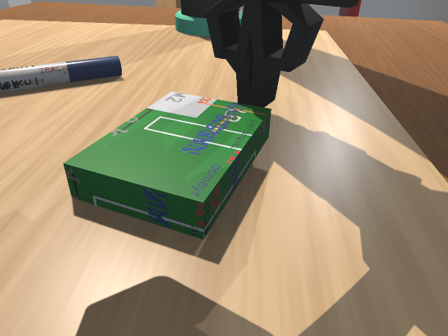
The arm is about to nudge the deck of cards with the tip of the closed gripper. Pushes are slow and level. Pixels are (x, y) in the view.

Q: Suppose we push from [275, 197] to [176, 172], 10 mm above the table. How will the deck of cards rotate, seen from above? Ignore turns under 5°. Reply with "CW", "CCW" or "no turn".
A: CW
